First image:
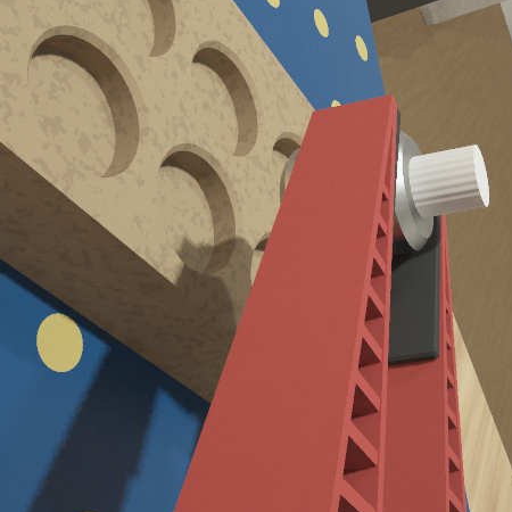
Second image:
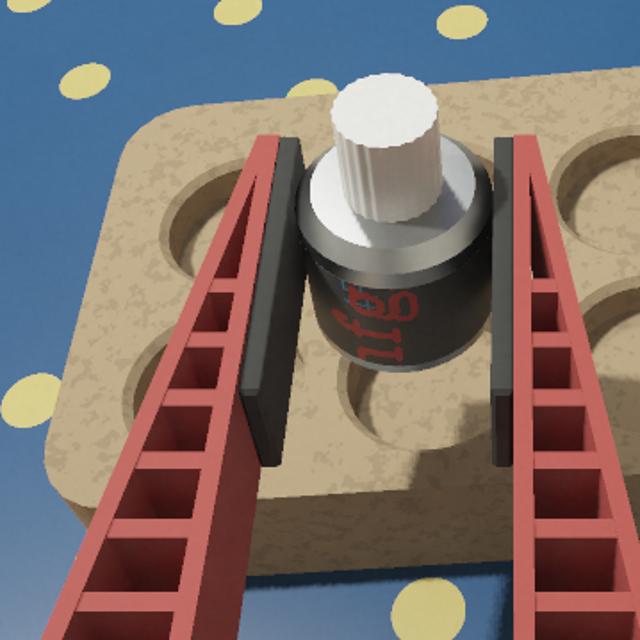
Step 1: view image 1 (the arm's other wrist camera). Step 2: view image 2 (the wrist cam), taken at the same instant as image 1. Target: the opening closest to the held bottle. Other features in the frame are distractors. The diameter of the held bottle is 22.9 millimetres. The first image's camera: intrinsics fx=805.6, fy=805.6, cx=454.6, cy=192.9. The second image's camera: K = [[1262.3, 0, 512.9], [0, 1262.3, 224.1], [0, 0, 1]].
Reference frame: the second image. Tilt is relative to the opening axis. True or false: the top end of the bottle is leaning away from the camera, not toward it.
False

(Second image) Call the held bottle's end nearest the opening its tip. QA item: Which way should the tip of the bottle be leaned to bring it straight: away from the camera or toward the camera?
The tip should be leaned 2° toward the camera.

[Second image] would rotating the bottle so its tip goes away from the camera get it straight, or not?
no

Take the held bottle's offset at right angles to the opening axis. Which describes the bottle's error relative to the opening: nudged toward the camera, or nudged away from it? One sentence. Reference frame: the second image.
It's nudged toward the camera.

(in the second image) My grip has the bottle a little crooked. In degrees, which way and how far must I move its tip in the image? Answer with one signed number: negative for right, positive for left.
-6°
